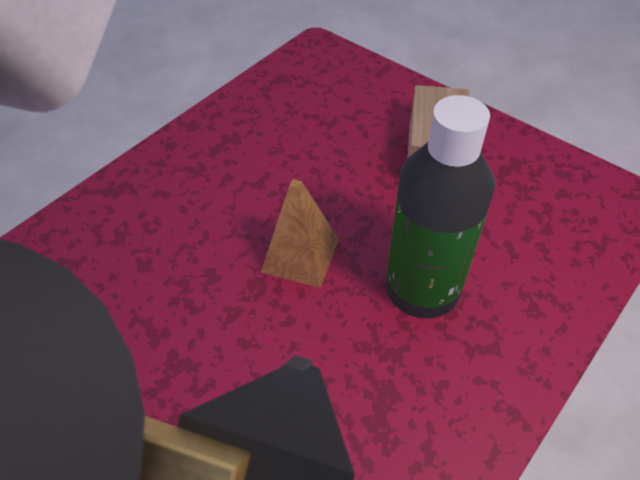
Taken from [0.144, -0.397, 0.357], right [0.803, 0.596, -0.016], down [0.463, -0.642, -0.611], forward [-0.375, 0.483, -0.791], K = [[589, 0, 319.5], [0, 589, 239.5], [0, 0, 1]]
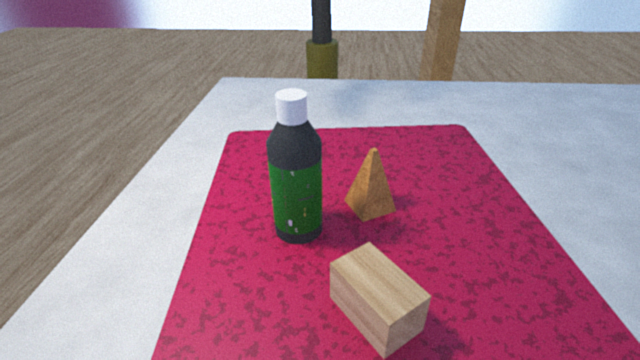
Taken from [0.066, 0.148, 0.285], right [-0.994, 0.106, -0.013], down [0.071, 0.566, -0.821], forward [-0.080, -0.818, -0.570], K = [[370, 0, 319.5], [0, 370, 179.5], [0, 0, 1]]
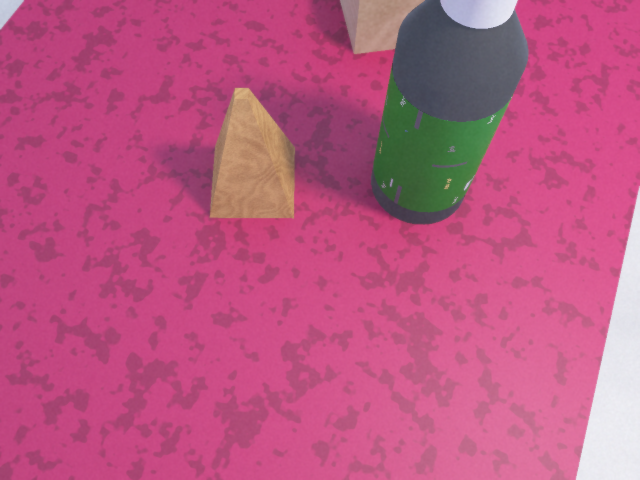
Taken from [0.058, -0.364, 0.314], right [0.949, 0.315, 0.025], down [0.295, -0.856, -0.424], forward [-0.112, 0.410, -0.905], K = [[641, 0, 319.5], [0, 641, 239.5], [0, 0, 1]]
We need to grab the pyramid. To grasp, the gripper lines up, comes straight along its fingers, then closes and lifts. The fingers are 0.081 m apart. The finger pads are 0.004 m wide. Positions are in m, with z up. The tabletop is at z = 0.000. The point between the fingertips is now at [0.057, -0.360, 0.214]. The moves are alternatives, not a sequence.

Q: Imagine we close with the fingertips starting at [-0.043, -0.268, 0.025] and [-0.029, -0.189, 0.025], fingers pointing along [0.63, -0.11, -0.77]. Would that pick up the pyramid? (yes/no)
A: no

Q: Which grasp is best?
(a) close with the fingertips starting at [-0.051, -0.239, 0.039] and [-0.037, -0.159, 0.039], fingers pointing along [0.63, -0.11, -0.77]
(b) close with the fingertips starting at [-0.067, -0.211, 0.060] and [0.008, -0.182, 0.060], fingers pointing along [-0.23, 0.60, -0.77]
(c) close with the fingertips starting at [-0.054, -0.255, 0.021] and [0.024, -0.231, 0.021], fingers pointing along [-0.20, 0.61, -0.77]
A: (b)

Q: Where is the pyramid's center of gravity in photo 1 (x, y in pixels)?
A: [299, 237]

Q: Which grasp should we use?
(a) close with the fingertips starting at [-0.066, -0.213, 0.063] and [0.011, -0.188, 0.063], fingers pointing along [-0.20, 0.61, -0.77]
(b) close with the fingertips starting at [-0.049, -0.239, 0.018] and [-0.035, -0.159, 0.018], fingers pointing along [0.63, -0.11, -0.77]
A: (a)

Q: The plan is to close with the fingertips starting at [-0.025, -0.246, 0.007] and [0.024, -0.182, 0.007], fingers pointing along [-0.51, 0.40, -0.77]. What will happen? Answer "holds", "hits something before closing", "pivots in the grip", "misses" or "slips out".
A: hits something before closing
